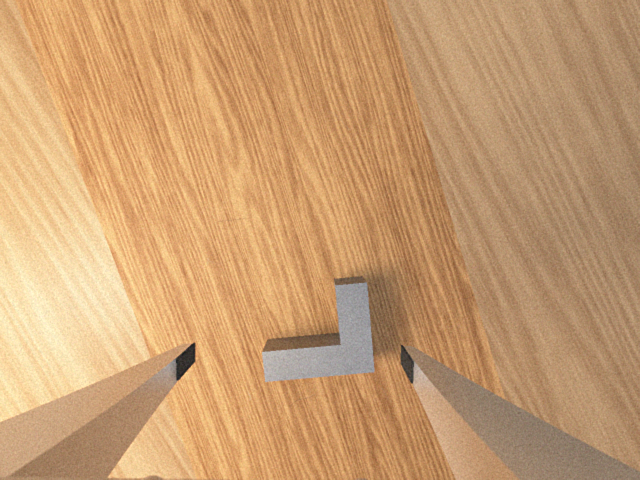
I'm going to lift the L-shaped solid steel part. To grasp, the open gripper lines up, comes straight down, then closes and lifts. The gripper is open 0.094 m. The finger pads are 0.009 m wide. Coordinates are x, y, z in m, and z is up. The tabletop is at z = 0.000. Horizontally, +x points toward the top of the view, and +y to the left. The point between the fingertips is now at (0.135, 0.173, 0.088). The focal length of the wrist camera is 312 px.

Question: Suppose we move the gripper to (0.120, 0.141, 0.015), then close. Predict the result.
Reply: It's held firmly, and lifts cleanly.
